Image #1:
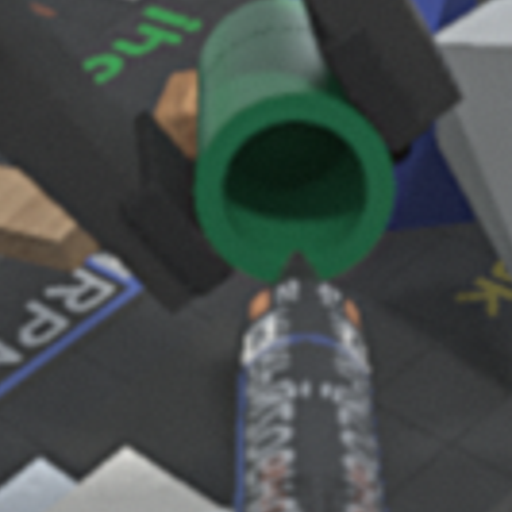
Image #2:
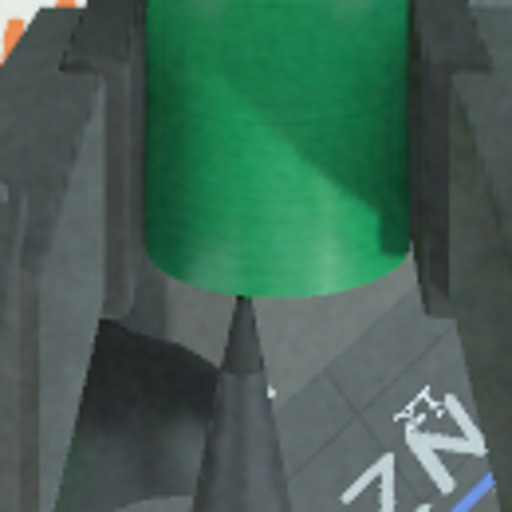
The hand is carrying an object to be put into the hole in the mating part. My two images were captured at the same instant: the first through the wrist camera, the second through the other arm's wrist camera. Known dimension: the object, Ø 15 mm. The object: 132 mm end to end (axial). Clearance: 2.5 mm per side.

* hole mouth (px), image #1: (294, 192)
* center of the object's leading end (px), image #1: (296, 255)
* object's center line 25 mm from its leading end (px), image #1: (300, 335)
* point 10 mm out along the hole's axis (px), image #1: (298, 221)
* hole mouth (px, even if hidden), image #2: (277, 238)
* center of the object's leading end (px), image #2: (243, 297)
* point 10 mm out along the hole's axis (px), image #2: (277, 342)
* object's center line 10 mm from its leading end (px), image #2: (242, 401)
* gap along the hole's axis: 7.7 mm
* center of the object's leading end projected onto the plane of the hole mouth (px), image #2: (243, 220)
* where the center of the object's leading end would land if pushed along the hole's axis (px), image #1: (294, 232)
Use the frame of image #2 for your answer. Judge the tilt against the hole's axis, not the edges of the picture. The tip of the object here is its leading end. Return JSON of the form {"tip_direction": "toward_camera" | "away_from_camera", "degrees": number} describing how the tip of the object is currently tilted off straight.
{"tip_direction": "away_from_camera", "degrees": 2}
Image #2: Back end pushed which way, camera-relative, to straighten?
Away from the camera.
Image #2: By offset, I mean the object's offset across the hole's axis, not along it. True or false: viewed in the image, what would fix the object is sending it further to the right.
True
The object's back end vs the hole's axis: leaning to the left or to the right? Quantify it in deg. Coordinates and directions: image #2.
0°
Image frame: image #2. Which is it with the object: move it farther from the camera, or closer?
Move it closer to the camera, 4.5 mm.
